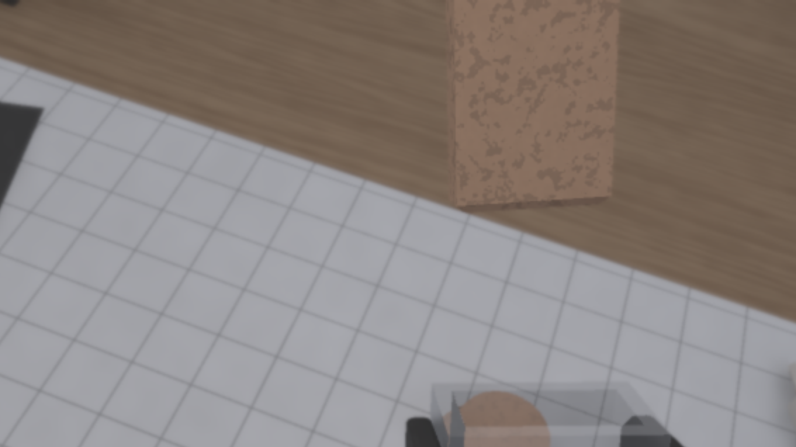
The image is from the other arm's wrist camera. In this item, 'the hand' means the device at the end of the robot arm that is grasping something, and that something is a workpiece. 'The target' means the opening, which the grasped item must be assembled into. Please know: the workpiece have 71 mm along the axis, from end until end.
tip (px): (527, 206)
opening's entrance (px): (544, 407)
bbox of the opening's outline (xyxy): [452, 389, 644, 426]
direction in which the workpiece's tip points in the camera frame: [0.07, 0.95, 0.30]
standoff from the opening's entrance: 23.7 mm
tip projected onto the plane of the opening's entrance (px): (509, 399)
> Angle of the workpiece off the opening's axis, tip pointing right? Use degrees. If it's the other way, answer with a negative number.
4.7
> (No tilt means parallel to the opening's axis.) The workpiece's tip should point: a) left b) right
a
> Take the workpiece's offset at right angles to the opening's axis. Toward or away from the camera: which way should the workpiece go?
Toward the camera
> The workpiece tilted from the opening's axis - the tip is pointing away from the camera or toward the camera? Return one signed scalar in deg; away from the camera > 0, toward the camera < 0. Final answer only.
-4.5
